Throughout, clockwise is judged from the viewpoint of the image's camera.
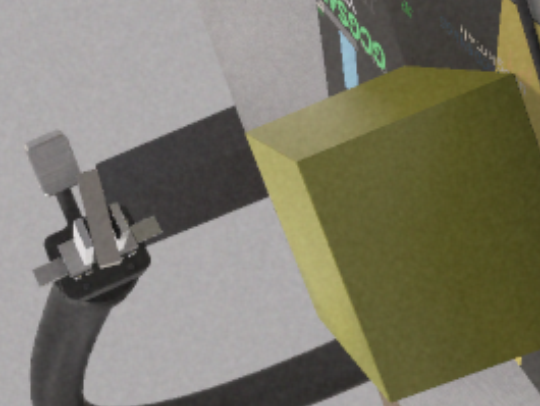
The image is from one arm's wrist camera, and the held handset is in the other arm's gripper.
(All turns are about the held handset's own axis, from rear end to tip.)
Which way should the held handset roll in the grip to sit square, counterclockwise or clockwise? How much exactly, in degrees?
counterclockwise, 10°
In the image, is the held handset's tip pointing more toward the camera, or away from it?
toward
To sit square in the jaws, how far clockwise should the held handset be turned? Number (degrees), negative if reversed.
-10
